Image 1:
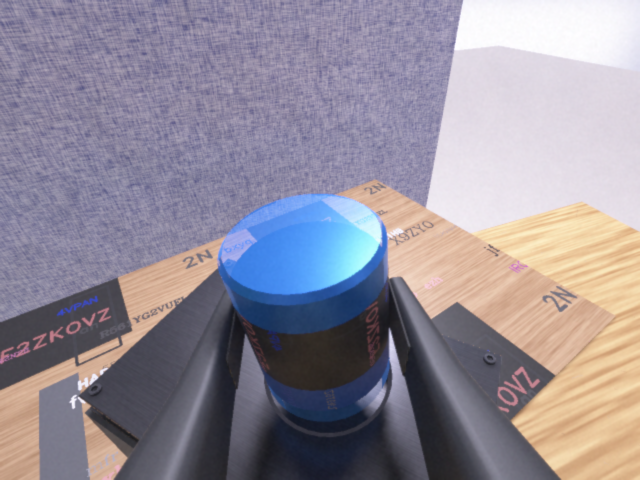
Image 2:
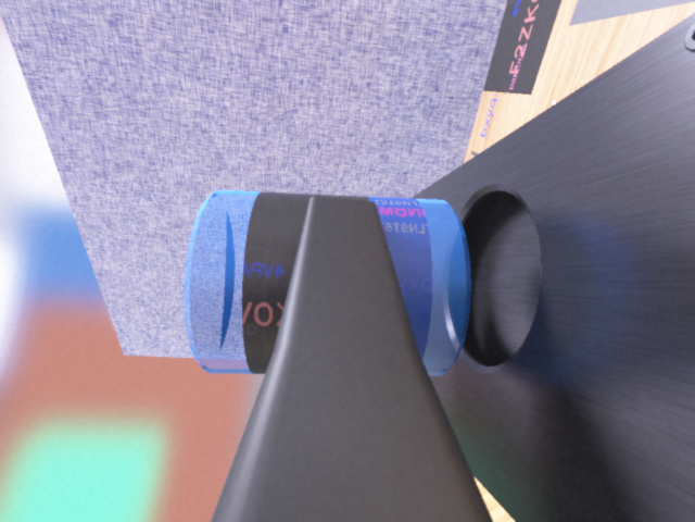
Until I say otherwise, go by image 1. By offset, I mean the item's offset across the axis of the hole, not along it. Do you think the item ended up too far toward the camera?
Yes
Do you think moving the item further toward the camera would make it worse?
Yes
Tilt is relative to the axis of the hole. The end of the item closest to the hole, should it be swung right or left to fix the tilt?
It should be swung left.
